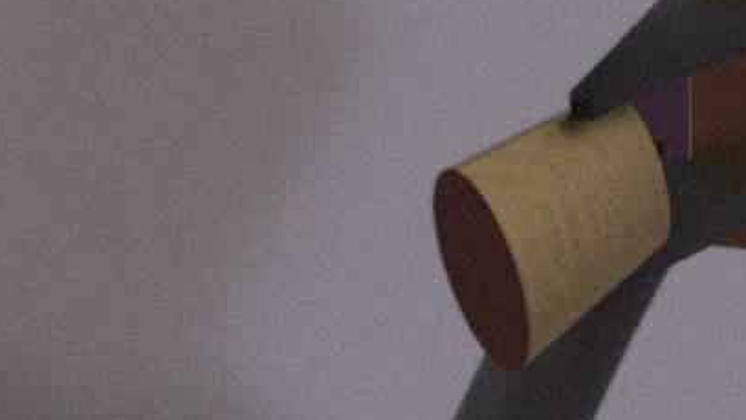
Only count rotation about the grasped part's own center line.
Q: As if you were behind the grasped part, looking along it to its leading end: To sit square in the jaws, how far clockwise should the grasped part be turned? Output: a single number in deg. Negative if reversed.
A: -19

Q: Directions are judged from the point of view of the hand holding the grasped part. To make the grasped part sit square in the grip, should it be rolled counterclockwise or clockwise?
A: Counterclockwise
